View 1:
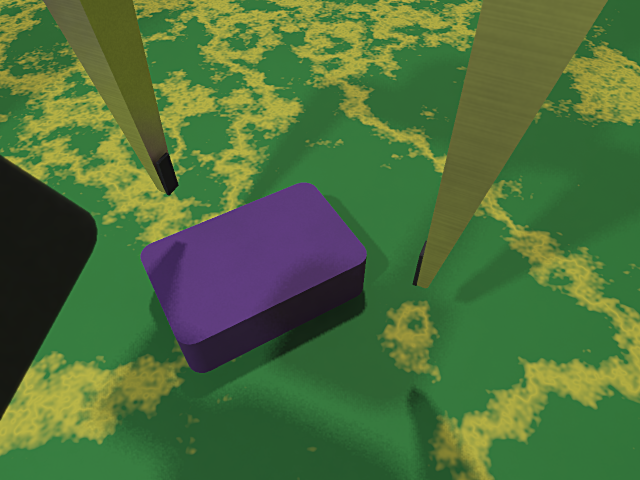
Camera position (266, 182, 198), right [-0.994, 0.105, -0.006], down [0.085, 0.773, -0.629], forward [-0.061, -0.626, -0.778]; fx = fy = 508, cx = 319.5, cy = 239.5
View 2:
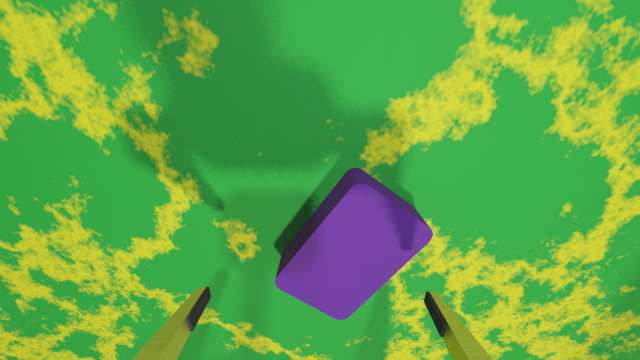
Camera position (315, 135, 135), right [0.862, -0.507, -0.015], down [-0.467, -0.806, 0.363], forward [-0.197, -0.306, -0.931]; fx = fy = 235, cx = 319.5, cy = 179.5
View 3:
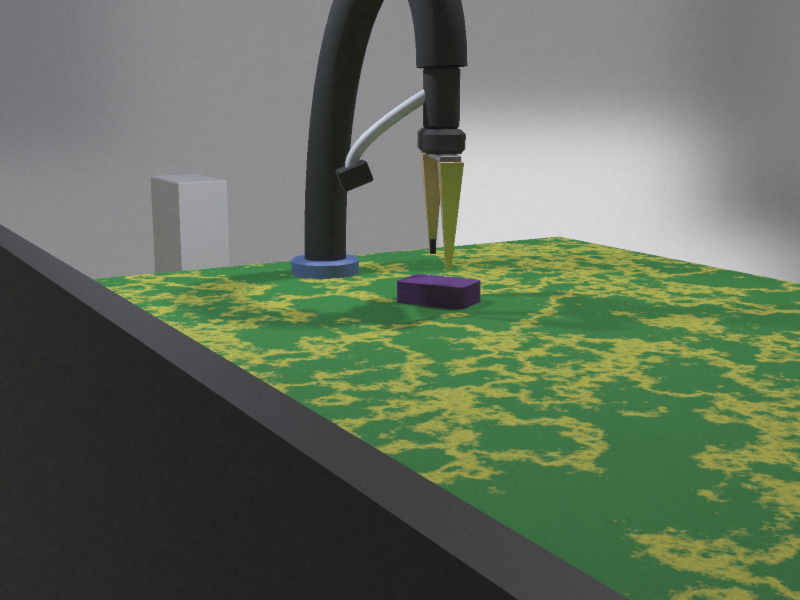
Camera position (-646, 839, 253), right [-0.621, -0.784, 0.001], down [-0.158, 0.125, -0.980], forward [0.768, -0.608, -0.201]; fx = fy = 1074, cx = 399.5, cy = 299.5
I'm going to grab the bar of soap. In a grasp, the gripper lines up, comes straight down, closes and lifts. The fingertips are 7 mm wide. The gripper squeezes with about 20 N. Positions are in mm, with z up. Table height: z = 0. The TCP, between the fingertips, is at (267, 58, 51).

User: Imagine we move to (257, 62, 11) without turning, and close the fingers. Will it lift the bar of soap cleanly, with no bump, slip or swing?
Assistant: No.
